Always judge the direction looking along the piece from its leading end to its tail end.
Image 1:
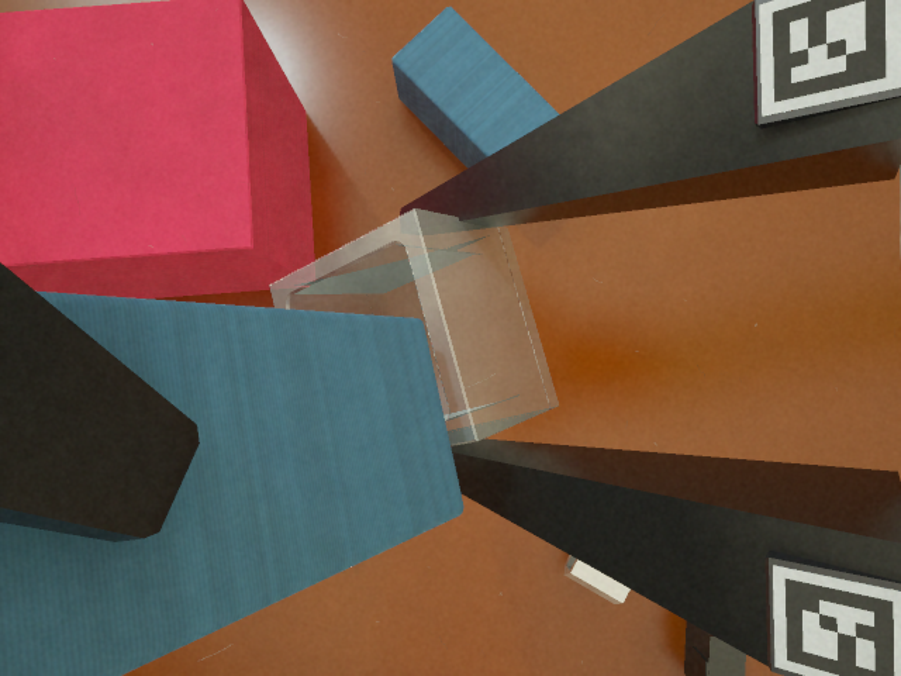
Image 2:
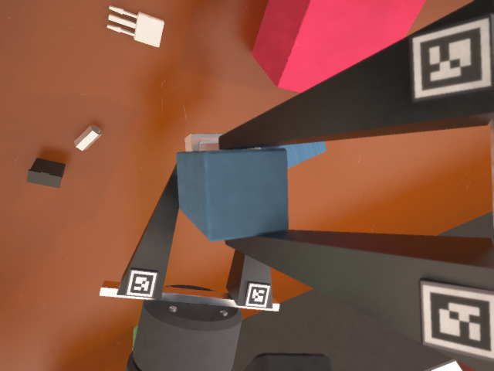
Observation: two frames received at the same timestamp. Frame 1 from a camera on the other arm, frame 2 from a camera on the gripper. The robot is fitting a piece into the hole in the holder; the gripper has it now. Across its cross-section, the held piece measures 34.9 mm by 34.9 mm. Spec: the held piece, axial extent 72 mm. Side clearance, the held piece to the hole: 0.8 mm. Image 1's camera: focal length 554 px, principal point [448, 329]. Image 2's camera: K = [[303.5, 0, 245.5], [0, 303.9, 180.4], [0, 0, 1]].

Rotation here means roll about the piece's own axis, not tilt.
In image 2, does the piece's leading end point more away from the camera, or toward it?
Away

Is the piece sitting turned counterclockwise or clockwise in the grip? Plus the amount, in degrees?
0°
